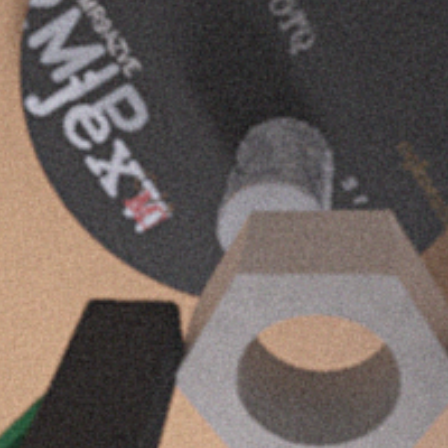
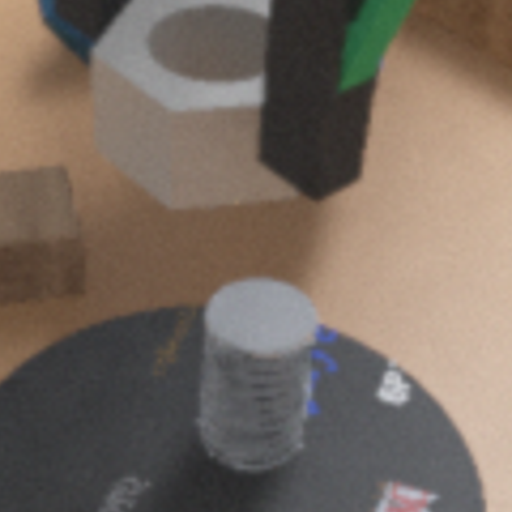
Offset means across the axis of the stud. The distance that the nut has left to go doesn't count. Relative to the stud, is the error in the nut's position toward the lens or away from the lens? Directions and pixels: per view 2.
Away from the lens
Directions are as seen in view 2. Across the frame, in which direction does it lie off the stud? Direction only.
left
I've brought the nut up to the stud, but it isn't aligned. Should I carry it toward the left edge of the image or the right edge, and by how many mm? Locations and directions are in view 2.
The right edge, 8 mm
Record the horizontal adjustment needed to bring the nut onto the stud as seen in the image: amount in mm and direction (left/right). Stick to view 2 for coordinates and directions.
8 mm right
